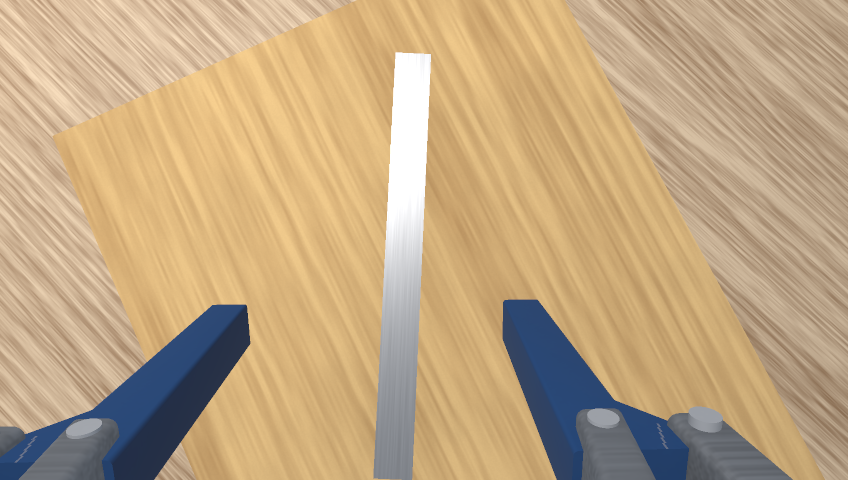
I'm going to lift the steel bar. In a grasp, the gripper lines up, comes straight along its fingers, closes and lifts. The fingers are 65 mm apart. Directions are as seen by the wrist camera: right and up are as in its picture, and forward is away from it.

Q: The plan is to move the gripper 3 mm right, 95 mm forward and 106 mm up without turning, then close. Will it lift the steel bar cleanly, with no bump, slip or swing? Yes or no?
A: No

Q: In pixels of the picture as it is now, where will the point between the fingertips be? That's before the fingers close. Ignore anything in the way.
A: [401, 42]

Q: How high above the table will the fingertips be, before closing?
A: 40 mm

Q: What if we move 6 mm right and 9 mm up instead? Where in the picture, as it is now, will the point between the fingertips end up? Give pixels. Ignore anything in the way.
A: [398, 288]

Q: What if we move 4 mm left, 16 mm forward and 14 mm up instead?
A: [365, 265]

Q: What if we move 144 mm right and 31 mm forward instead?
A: [846, 307]

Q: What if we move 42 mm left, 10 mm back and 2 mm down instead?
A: [194, 338]
